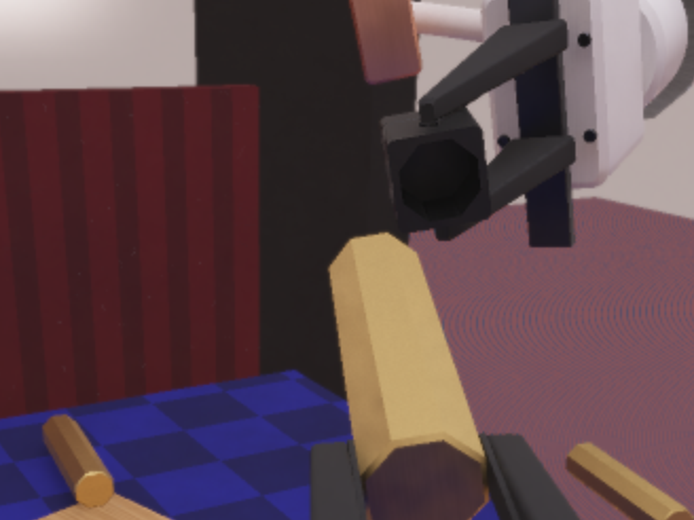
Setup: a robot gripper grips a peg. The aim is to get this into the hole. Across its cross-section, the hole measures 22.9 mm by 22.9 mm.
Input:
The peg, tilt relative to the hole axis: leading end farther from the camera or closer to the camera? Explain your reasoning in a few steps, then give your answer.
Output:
Leading end at (374, 275)
50 mm back along its center line: (397, 370)
If it were straight, that would be at (388, 354)
The difference has a component of 18.1 px farther from the camera
At about 4.53 px/mm, that's 18.1 / 4.53 = 4.0 mm
Its rear end leans asin(4.0 / 50) = 5° that way, so its leading end points closer to the camera
Final answer: closer

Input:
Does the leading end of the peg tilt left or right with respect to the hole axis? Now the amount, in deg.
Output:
left, 1 deg

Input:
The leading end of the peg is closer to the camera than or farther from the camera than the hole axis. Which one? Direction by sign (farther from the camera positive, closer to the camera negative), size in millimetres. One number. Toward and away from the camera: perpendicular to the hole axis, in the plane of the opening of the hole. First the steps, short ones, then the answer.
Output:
Leading end at (374, 275), hole at (440, 180)
Gap along the axis ≈ 60.1 mm
Pushed straight in, it lands at (363, 210)
Its miss has a component of 3.5 px farther from the camera
Scale that way ≈ 3.37 px/mm
Offset = 3.5 / 3.37 = 1.0 mm
Final answer: 1.0
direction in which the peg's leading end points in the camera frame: [-0.05, -0.52, 0.85]
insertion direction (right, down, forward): [-0.01, -0.46, 0.89]
